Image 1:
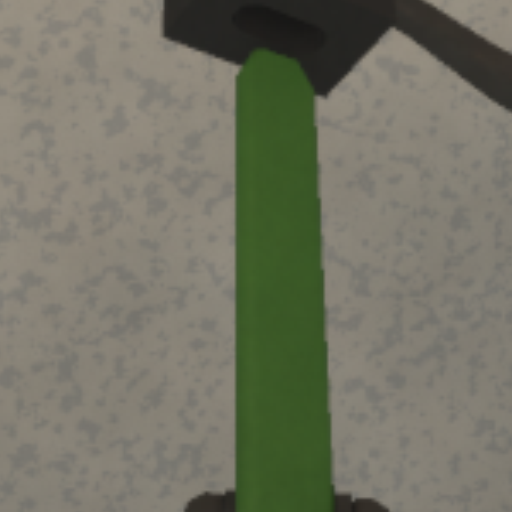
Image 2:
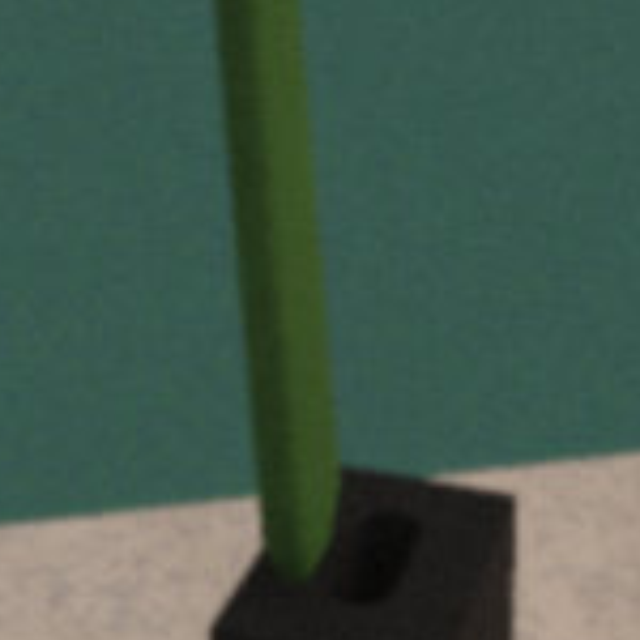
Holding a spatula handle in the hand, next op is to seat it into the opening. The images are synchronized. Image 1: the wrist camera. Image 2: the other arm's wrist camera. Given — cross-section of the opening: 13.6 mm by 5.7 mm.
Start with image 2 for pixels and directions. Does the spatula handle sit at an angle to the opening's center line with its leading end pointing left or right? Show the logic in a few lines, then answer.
Leading end at [306, 556]
30 mm back along its center line: [273, 184]
If it were straight, that would be at [312, 182]
The difference has a component of 38.5 px left
At about 12.96 px/mm, that's 38.5 / 12.96 = 3.0 mm
Its rear end leans asin(3.0 / 30) = 6° that way, so its leading end points right
=> Right

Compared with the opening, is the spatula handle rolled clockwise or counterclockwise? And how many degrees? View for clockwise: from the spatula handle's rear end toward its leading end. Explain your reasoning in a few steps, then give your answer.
Across its leading end, its midline runs from [293, 555] to [319, 557]
Matched to the opening, that would run from [293, 555] to [319, 557]
So it's rolled about 0°
=> 0°
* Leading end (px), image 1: [275, 58]
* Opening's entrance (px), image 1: [279, 29]
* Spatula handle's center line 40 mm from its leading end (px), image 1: [282, 371]
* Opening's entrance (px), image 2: [374, 556]
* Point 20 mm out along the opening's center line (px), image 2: [378, 309]
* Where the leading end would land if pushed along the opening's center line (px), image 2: [306, 561]
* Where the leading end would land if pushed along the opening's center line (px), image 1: [275, 56]
